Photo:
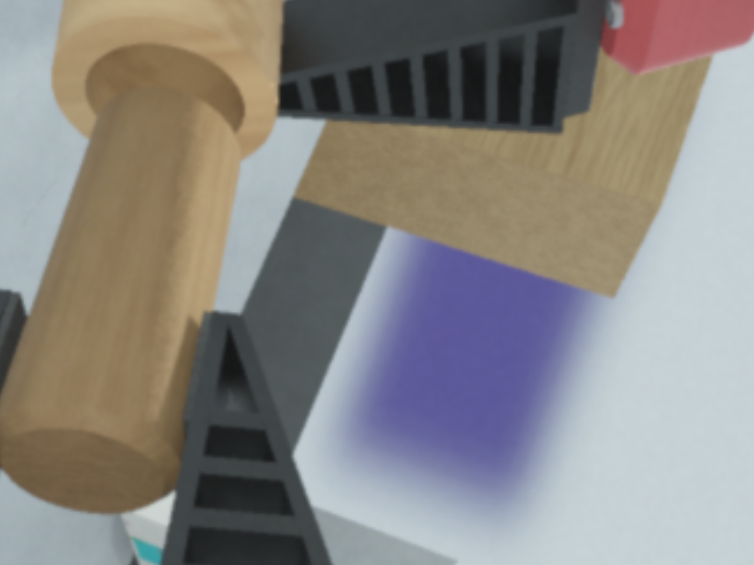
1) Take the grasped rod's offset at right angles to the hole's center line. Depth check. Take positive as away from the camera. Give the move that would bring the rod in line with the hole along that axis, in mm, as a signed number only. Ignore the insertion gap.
-4.8

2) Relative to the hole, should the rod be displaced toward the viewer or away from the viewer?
Toward the viewer

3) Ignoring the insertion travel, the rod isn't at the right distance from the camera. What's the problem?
It's too far from the camera.

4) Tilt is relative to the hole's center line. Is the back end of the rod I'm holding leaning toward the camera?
Yes.

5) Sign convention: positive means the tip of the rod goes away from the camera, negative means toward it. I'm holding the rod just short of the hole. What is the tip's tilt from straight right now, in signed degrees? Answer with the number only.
13.0

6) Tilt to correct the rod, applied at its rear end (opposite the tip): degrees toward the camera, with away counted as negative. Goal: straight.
-13.0°

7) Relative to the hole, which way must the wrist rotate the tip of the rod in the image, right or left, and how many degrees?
Left, 5.5 degrees

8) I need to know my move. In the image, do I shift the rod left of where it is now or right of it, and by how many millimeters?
Left of it, 1.2 mm

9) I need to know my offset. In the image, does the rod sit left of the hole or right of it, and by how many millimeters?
Right of it, 1.2 mm
